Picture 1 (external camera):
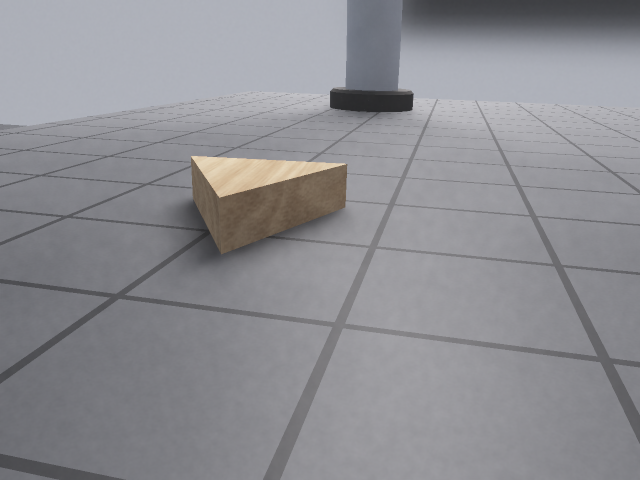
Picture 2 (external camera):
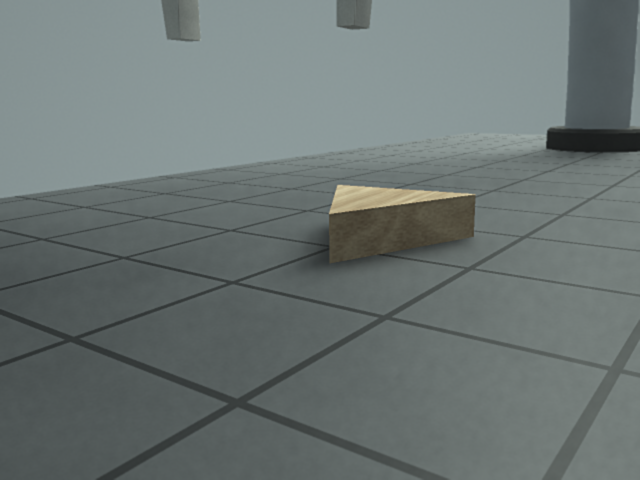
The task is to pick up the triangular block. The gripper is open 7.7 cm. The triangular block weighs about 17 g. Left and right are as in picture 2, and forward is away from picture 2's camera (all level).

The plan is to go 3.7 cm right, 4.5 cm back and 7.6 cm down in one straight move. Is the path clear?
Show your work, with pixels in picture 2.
Path of the gripper's tip: (262, 34) to (356, 229)
Height above the table: 7.9 cm to 0.3 cm
After 7.9 cm, a finger hits the triangular block at (442, 195).
Answer: No
